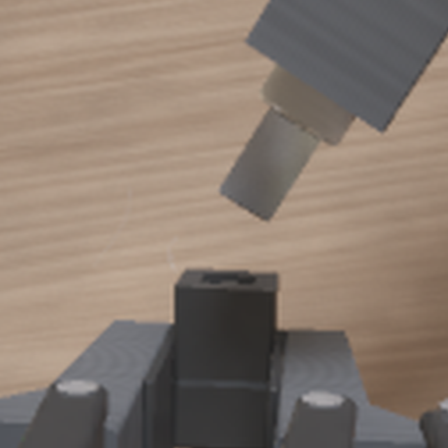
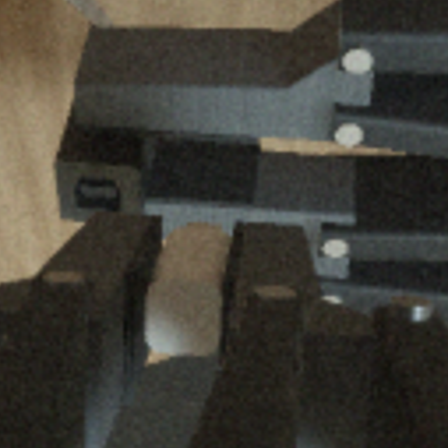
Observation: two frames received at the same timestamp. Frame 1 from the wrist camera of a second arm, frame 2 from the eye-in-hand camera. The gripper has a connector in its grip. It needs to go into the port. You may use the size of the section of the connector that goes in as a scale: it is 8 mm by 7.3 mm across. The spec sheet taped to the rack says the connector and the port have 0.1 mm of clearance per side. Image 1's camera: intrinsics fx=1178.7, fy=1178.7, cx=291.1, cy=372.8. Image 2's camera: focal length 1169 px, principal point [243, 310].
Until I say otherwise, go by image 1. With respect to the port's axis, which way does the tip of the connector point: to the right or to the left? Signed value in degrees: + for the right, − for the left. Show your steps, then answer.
Tip at [244, 204]
10 mm back along its center line: [288, 134]
If it were straight, that would be at [247, 121]
The difference has a component of 40.9 px to the right
At about 8.22 px/mm, that's 40.9 / 8.22 = 5.0 mm
Its rear end leans asin(5.0 / 10) = 30° that way, so its tip points to the left
Answer: -30

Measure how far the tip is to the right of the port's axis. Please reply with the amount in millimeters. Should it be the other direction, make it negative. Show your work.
Tip at [244, 204], port at [228, 279]
Gap along the axis ≈ 13.2 mm
Pushed straight in, it lands at [240, 308]
Its miss has a component of 13.1 px to the right
Scale that way ≈ 7.42 px/mm
Offset = 13.1 / 7.42 = 1.8 mm
Answer: 1.8

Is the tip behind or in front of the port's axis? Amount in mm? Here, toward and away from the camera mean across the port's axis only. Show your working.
Image 1: tip at [244, 204], port at [228, 279]
Image 2: tip at [204, 244], port at [98, 194]
Let g be the gap along the axis, d the offset away from image 1's camera, and s the offset to the right in image 1
s ≈ 1.8 mm
In image 1 it looks 9.3 mm out along the axis: 0.98 g + 0.18 d = 9.3
In image 2 it looks 18.8 mm across the axis (right is positive): -0.95 d - 0.3 s = 18.8
Solving: g = 13.2 mm, d = -20.4 mm
Answer: 20.4 mm in front

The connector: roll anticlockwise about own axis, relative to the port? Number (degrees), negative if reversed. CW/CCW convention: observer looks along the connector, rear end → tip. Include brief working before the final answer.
Across its tip, its midline runs from [219, 188] to [269, 220]
Matched to the port, that would run from [219, 188] to [269, 219]
So it's rolled about 0°
Answer: 0

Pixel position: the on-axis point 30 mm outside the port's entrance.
[236, 62]

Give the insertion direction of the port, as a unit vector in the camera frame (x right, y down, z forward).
[-0.05, 0.97, 0.26]

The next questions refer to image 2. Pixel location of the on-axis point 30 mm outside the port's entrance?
[66, 321]

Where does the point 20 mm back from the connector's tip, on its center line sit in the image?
[194, 277]

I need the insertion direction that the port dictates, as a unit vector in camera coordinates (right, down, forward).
[0.09, -0.74, 0.67]

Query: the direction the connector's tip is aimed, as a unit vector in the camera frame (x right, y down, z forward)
[0.04, -0.30, 0.95]

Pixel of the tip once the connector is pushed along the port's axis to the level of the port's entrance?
[212, 190]

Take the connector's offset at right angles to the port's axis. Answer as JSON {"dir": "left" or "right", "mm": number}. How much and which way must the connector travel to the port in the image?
{"dir": "left", "mm": 19.3}

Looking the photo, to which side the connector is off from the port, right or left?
Right
